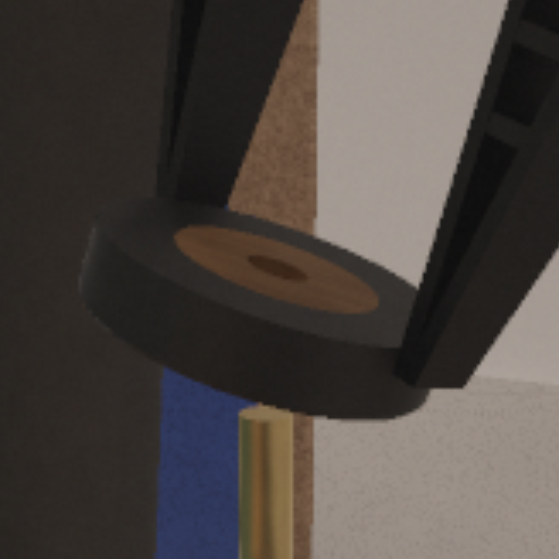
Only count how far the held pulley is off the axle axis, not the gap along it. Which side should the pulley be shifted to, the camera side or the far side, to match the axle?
The far side, 11.8 mm.

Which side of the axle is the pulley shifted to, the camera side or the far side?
The camera side, 11.8 mm.

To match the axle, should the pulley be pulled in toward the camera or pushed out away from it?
Pushed out

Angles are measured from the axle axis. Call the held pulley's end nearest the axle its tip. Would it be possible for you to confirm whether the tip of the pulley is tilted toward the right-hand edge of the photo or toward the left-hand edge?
It is tilted toward the left-hand edge.

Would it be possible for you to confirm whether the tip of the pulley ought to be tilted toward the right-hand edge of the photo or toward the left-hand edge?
It ought to be tilted toward the right-hand edge.

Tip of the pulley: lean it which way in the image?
Right

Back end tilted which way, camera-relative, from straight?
Toward the camera.

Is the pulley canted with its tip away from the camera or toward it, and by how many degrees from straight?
Tip away from the camera, 6°

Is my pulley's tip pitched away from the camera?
Yes.

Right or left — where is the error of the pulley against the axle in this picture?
Left

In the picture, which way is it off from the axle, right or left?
left
